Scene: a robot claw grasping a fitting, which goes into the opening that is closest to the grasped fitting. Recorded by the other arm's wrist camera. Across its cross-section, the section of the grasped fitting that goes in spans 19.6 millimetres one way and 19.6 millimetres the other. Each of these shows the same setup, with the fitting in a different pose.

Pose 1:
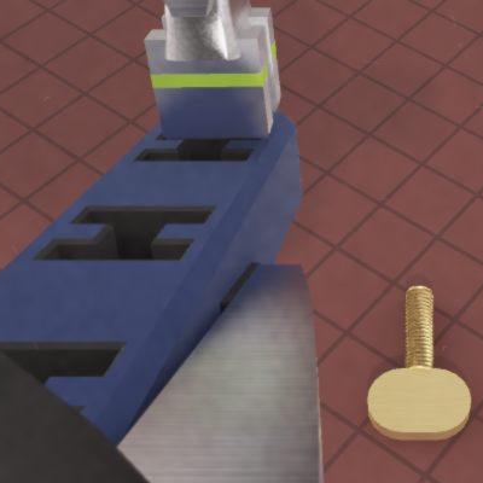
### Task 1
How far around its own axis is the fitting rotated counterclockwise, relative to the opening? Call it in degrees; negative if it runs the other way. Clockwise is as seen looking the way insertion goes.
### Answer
2.7

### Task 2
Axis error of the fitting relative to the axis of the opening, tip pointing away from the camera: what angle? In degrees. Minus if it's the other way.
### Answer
6.3

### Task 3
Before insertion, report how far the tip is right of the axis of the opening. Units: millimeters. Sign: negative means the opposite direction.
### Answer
4.8

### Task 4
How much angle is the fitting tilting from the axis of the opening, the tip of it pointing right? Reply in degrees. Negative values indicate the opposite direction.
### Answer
1.5
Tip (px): (225, 119)

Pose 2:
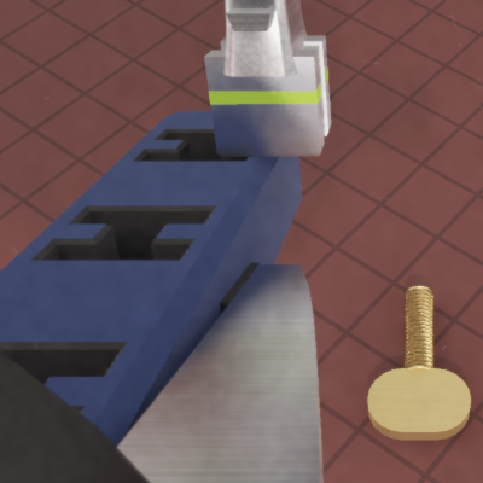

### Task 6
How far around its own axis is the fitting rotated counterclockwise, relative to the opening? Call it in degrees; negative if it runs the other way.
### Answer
1.2

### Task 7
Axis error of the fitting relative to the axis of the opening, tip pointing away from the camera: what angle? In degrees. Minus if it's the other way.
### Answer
0.2

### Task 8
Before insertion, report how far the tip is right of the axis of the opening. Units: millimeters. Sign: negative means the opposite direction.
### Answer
14.3

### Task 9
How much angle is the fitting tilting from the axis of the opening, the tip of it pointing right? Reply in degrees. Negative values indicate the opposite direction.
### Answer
0.0
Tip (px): (277, 141)

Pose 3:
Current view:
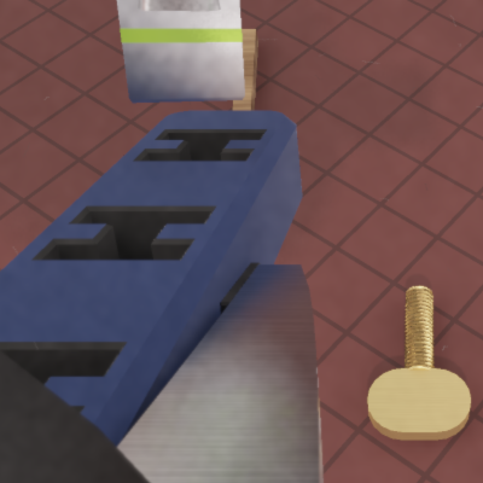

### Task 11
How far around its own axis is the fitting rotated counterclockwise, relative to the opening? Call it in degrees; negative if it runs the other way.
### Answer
18.3

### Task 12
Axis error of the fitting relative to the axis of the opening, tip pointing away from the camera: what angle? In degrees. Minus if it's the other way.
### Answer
0.9

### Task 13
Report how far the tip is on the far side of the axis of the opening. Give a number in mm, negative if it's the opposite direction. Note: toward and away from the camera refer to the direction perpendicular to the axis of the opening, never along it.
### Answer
-6.5

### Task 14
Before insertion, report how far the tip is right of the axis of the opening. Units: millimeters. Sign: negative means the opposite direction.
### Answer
-1.9

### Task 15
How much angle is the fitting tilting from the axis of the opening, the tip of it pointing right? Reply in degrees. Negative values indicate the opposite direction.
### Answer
-3.0
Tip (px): (185, 88)

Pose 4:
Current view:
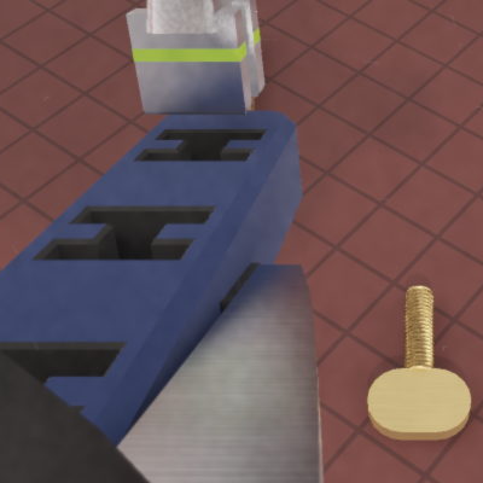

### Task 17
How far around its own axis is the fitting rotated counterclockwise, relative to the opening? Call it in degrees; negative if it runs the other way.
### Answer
0.0

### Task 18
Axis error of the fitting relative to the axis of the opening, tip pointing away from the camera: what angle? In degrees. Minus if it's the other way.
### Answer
1.0

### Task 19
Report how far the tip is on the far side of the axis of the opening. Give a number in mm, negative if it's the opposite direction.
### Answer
6.2

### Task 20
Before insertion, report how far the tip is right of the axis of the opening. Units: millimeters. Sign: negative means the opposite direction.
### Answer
1.9

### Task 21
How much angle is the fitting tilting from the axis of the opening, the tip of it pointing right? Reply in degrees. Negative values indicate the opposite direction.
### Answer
0.4
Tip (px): (207, 101)

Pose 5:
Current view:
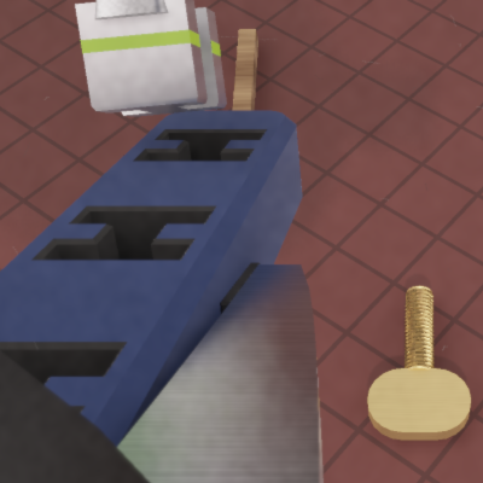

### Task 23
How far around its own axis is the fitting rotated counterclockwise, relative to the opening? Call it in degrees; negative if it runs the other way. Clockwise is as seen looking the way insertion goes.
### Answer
0.0

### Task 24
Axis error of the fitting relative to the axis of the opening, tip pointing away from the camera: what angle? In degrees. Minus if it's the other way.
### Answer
-19.0

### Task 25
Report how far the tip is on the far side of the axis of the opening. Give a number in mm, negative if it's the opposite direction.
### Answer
-0.1

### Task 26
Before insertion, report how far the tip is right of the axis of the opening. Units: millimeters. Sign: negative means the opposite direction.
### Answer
-6.5
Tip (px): (163, 109)

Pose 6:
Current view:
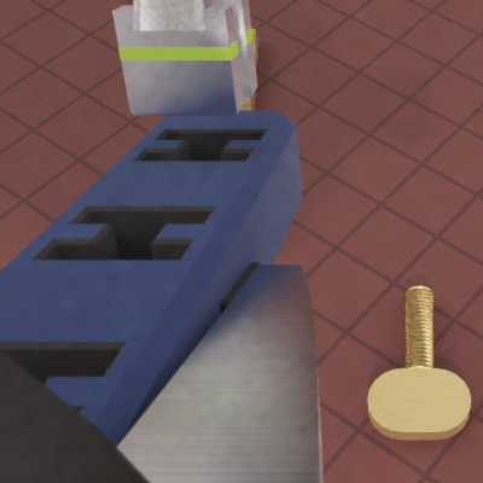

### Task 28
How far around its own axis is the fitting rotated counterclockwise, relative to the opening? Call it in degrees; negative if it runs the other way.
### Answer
0.0

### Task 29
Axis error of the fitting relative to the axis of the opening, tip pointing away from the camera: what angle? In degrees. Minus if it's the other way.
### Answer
0.0

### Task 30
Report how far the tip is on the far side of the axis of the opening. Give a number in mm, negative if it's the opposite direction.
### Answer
0.0

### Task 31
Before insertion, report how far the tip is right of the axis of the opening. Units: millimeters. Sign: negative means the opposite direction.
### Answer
0.0

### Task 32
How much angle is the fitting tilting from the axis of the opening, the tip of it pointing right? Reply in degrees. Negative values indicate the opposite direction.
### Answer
0.0
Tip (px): (197, 103)

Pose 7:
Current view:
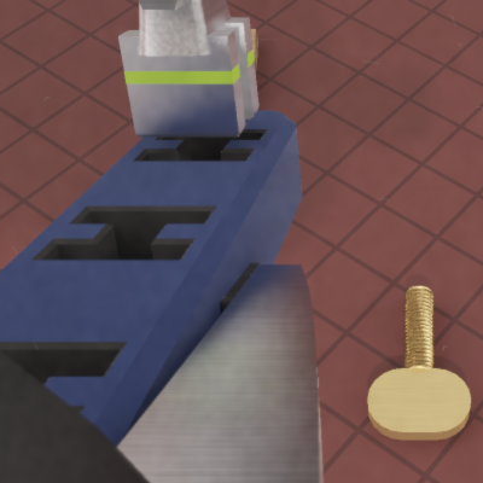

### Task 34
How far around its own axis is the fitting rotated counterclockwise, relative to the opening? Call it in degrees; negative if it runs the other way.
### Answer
0.0

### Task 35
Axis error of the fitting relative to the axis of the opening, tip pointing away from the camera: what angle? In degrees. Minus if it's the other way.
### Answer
0.0

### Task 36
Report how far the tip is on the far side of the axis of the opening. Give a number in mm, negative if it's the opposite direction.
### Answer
2.7

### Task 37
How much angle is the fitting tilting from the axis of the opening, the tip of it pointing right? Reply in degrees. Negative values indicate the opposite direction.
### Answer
0.0
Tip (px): (200, 123)

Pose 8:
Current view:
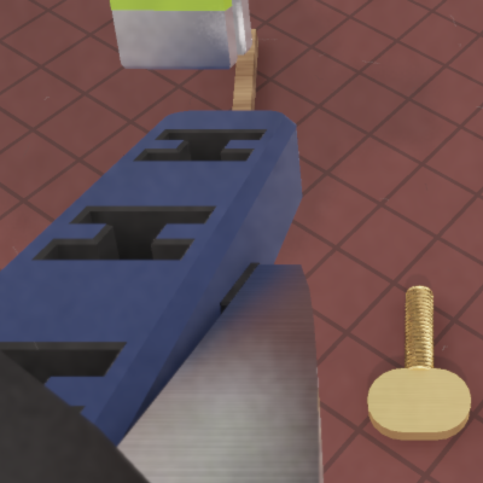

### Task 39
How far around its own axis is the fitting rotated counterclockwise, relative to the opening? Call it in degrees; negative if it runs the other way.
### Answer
0.0

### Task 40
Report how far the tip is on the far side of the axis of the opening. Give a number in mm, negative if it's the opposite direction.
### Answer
0.1

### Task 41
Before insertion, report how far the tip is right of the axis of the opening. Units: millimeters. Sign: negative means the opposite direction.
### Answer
-0.1

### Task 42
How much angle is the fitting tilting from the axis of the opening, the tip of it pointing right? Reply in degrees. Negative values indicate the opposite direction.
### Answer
-0.4
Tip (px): (190, 58)
